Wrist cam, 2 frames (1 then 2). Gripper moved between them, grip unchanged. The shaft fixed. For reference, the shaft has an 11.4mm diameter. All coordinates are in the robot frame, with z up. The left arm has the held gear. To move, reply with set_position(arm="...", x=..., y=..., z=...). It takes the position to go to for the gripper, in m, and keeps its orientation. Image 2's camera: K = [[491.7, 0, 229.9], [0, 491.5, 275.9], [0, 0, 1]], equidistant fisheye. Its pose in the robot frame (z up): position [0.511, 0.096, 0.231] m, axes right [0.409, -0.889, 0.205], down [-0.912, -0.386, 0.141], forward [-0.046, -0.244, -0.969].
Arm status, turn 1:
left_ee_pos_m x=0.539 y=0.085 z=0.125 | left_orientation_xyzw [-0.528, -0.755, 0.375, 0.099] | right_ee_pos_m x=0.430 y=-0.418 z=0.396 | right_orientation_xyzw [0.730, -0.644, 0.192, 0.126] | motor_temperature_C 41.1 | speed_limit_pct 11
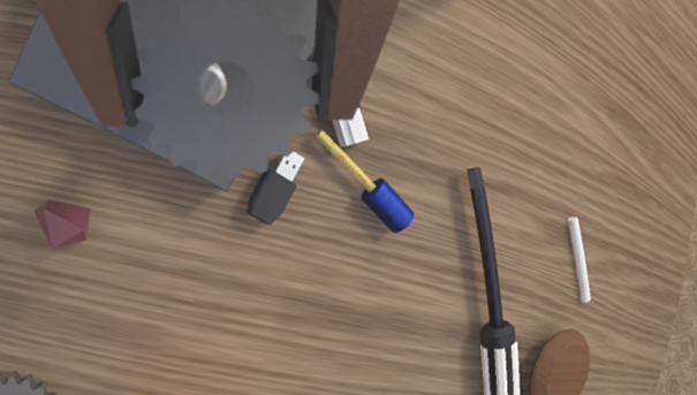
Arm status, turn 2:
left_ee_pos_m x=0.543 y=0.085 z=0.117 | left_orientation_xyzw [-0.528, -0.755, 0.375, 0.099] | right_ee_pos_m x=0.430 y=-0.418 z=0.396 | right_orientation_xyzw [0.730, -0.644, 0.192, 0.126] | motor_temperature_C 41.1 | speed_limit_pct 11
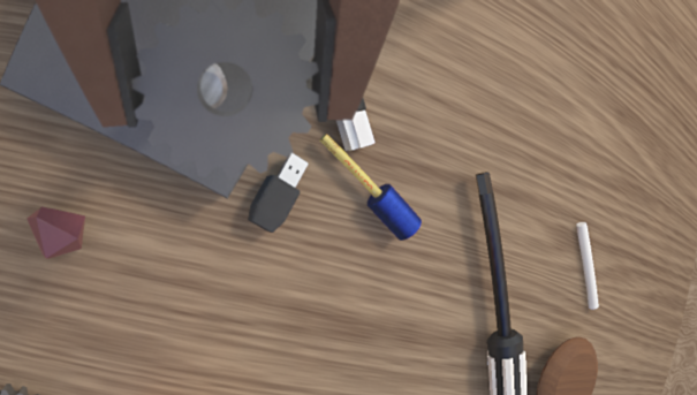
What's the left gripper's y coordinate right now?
0.085 m
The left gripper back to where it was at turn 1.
set_position(arm="left", x=0.539, y=0.085, z=0.125)
